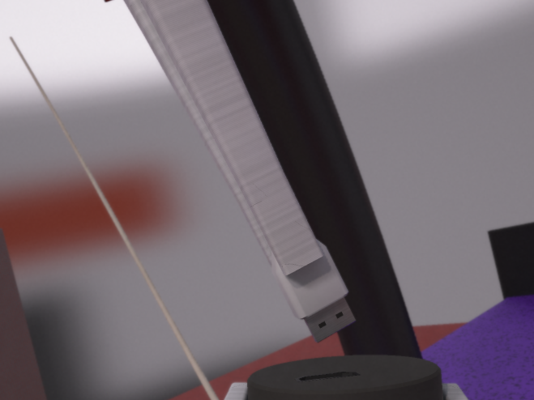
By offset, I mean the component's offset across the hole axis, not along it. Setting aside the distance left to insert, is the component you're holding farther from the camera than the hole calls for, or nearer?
Farther
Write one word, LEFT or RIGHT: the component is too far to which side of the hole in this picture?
RIGHT
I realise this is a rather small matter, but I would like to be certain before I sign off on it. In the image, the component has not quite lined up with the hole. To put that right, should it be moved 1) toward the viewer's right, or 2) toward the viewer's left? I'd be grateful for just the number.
2
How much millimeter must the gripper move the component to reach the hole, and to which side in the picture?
3.2 mm to the left
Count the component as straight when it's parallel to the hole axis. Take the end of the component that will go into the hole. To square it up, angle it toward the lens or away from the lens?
Toward the lens
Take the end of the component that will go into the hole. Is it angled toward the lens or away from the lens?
Away from the lens
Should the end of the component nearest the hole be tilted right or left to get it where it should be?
left
